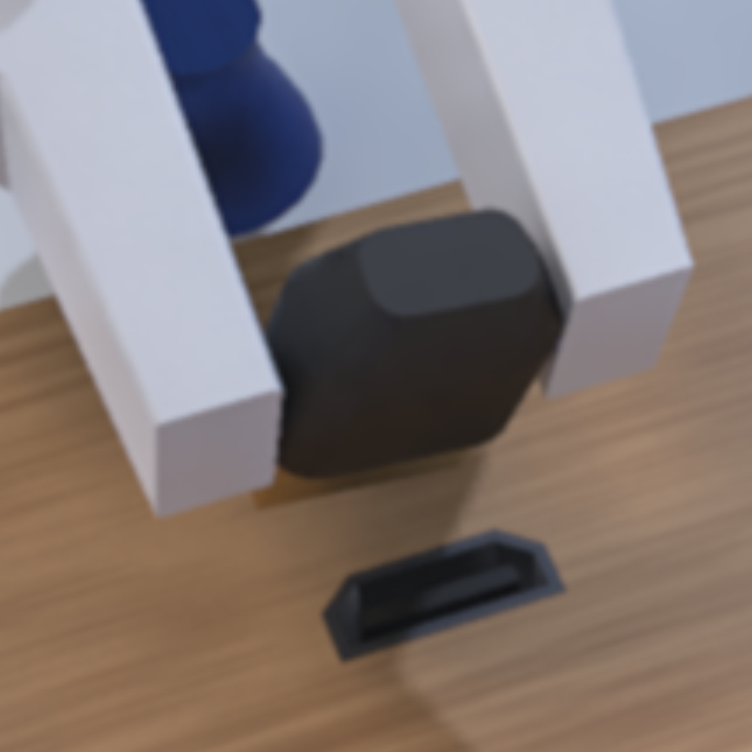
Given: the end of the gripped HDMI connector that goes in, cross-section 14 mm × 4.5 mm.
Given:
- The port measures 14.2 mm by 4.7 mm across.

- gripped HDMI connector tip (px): (347, 459)
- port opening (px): (438, 589)
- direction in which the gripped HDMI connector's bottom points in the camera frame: [-0.29, 0.37, 0.89]
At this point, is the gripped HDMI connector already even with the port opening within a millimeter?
no
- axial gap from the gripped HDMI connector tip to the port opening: 10 mm
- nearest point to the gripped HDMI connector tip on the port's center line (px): (434, 505)
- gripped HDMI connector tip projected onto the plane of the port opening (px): (354, 544)
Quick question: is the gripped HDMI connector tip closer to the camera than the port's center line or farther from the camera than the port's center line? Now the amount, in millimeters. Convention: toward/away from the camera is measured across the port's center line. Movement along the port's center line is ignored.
farther, 4 mm
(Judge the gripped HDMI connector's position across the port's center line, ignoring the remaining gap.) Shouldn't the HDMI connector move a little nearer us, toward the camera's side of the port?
Yes
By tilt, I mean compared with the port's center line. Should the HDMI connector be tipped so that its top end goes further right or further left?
left
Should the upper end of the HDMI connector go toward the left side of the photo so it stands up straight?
Yes
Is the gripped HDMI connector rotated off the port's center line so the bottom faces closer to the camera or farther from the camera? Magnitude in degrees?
farther, 12 deg
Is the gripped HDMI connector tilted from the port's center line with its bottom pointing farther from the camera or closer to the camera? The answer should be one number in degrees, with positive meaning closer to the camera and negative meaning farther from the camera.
-12
